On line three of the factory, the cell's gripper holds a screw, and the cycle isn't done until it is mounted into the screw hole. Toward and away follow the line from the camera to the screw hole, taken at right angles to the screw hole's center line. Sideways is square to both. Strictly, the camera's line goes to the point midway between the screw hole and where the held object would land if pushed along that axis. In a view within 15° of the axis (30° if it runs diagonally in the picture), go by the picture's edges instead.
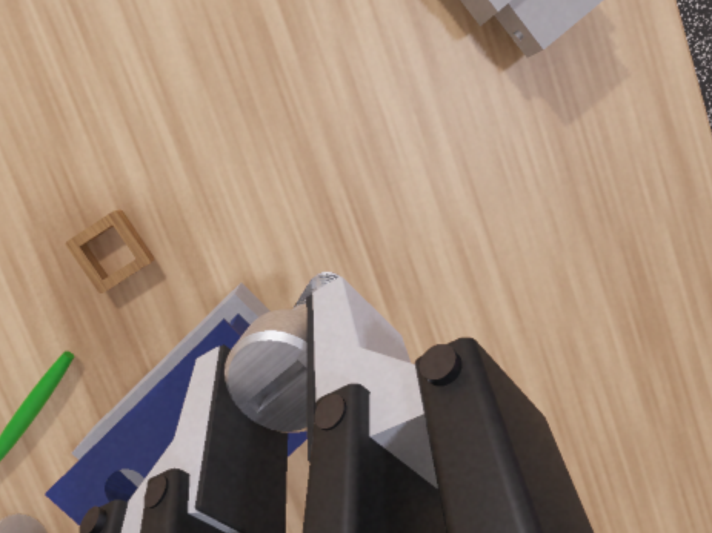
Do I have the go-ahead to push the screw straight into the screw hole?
No. Swing the screw's rear end 10° to the right and 16° toward the viewer, pivoting on its leading end. Move the screw 28.6 mm to the left and 69.6 mm away from the viewer. Then push it straight in.
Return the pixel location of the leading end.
[329, 291]
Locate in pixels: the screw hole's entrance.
[126, 489]
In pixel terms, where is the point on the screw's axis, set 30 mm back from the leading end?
[292, 358]
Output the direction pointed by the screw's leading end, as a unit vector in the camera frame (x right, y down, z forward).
[0.26, -0.31, 0.91]
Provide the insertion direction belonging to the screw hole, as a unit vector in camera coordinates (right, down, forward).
[0.01, -0.13, 0.99]
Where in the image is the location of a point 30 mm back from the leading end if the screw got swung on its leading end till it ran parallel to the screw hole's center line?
[336, 329]
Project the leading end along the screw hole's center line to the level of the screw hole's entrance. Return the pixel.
[327, 281]
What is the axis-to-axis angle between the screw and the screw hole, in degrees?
19°
